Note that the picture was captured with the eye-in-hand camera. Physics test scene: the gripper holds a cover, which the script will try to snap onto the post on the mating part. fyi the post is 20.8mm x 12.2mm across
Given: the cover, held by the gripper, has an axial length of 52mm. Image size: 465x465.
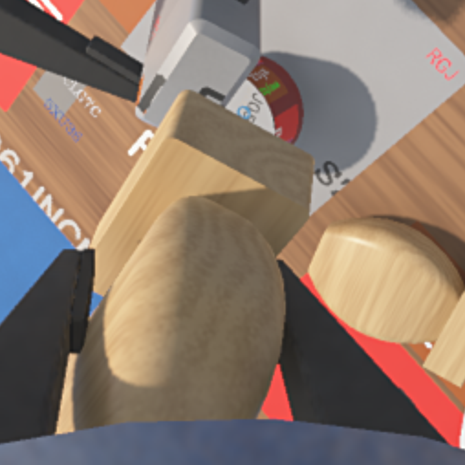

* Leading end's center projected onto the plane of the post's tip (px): (207, 99)
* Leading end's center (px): (199, 195)
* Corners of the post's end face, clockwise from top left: (197, 31), (251, 59), (192, 142), (142, 117)
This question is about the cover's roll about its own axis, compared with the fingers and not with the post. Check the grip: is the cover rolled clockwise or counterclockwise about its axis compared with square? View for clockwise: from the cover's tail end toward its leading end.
Clockwise
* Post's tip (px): (195, 89)
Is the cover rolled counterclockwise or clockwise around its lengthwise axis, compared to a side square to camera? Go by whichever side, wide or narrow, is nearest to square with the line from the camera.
Clockwise
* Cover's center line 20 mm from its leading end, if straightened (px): (190, 307)
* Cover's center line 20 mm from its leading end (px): (172, 298)
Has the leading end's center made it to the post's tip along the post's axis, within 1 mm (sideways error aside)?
No
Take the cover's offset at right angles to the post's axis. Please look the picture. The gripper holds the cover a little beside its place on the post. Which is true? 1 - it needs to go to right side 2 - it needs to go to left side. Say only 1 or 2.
2
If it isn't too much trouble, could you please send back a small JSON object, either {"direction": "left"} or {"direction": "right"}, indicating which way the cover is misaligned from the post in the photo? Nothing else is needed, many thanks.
{"direction": "right"}
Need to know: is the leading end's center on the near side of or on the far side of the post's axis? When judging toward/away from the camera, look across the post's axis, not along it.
Far side
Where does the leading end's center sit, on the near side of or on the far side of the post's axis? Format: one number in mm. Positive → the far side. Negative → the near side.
+1.6
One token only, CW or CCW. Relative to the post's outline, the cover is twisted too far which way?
CCW
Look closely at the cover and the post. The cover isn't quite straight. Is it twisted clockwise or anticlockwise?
anticlockwise
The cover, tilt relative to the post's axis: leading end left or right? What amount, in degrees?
6° right
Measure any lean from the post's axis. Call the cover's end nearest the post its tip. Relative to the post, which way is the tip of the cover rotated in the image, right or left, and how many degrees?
Right, 6 degrees
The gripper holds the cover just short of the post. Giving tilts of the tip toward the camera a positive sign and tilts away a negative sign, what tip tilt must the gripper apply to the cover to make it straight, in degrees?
+3°
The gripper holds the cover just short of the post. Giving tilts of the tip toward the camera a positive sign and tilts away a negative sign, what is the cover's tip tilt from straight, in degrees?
-3°
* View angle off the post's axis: 34°
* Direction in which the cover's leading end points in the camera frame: [0.22, -0.61, 0.76]
